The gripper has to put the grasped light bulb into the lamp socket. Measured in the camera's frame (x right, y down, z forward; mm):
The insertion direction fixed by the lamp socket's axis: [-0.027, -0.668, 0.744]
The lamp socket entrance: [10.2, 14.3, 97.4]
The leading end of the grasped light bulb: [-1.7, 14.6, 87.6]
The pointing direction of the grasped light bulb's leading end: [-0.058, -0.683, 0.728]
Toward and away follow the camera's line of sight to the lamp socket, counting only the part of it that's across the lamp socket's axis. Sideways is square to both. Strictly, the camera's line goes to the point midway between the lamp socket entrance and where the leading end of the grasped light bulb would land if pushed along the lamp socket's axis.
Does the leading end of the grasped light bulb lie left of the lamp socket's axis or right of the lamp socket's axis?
left
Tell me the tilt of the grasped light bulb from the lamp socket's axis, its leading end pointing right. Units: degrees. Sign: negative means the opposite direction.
-1.7
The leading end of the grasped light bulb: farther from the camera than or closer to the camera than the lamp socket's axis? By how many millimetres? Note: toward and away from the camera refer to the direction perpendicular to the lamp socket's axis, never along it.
7 mm closer
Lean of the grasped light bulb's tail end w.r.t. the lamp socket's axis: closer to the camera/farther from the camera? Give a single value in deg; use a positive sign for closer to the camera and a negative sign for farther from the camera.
-1.4
